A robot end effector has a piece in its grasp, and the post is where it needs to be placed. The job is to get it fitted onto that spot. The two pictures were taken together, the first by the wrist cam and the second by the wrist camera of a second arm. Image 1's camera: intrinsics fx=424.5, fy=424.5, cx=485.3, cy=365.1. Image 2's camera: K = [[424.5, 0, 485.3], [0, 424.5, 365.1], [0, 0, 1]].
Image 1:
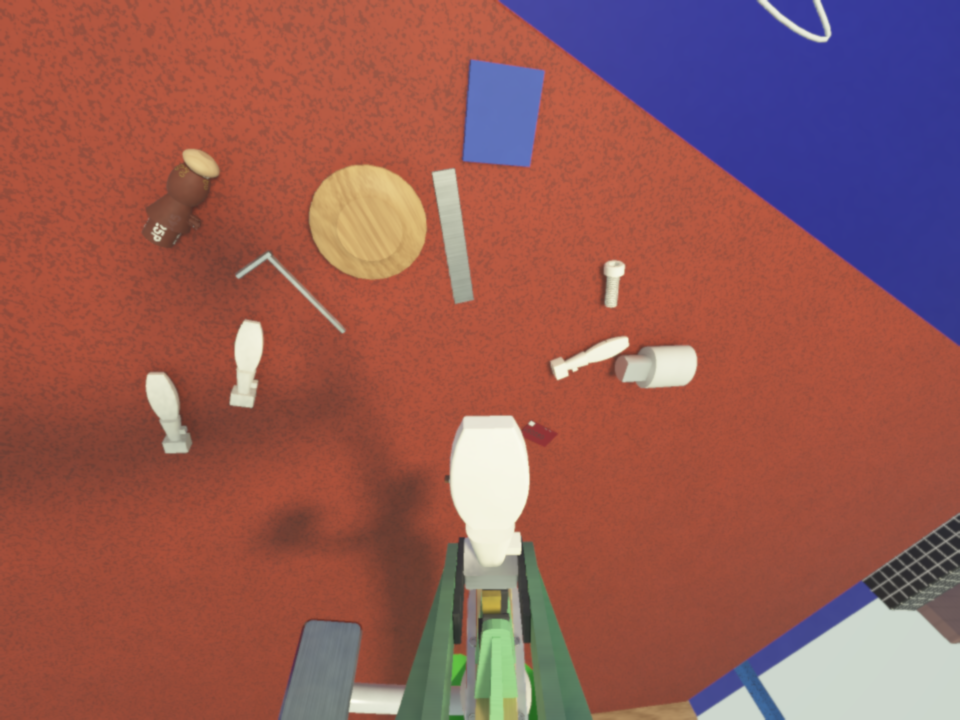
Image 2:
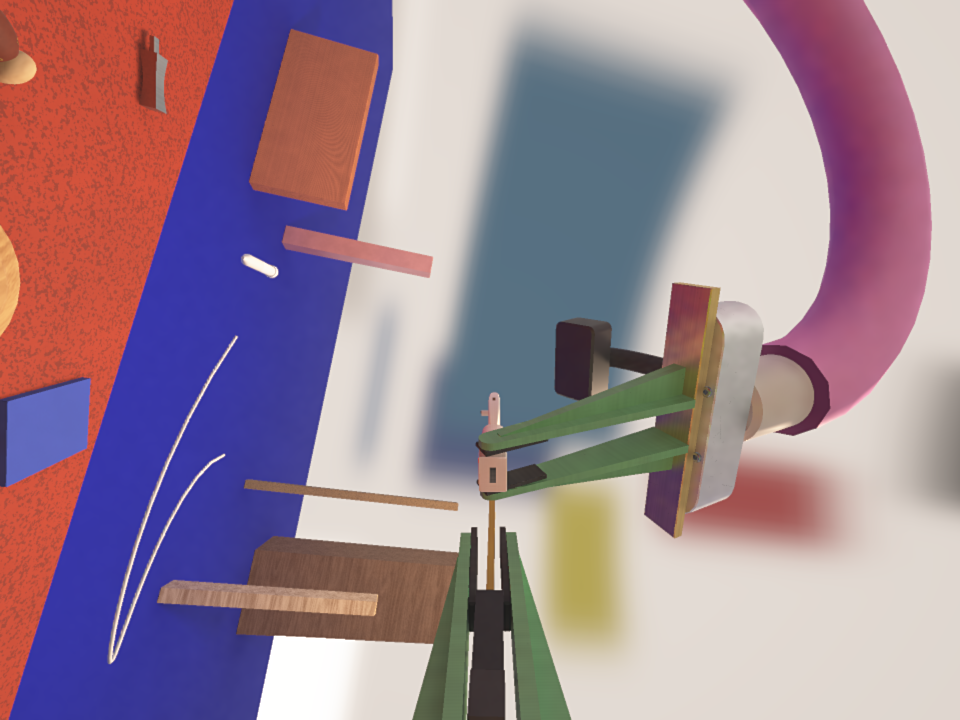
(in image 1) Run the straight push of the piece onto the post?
Yes. It's lined up and straight, so push it straight on.
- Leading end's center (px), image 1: (490, 570)
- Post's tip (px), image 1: (491, 593)
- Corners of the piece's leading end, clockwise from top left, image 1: (466, 552), (514, 551), (516, 588), (465, 589)
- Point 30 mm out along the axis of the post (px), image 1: (490, 557)
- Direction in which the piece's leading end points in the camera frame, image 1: [0.01, 0.72, 0.69]
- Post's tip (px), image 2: (492, 508)
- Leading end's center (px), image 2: (492, 475)
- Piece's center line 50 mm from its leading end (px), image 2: (494, 418)
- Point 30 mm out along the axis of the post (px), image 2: (493, 461)
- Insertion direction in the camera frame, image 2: [-0.03, 0.32, -0.95]
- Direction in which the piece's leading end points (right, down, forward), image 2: [-0.03, 0.32, -0.95]
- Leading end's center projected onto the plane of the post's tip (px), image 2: (491, 508)
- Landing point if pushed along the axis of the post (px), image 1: (491, 593)
